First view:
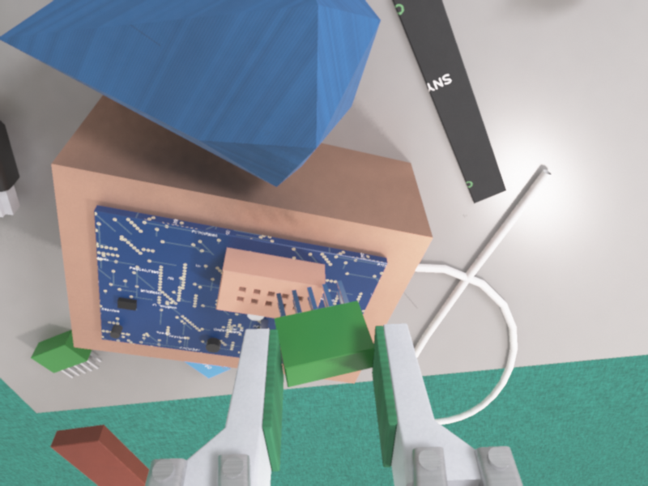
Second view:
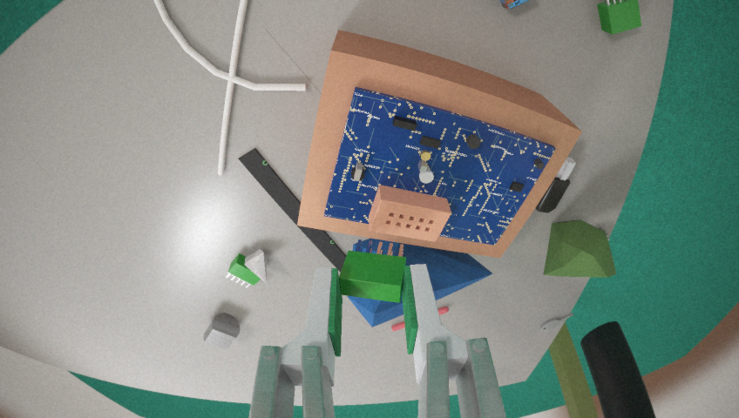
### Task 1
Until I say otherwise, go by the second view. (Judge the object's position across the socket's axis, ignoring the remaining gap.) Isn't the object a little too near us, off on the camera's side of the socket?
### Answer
No

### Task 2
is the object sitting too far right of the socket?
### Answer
no

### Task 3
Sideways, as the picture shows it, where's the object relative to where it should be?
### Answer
Too far left

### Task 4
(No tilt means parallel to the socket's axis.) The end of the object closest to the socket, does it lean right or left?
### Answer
It leans right.

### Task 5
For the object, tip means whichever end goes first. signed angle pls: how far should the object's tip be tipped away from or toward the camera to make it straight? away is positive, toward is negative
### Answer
-6°

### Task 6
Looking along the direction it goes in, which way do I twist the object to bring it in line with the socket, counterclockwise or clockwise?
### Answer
Twist it 16° clockwise.
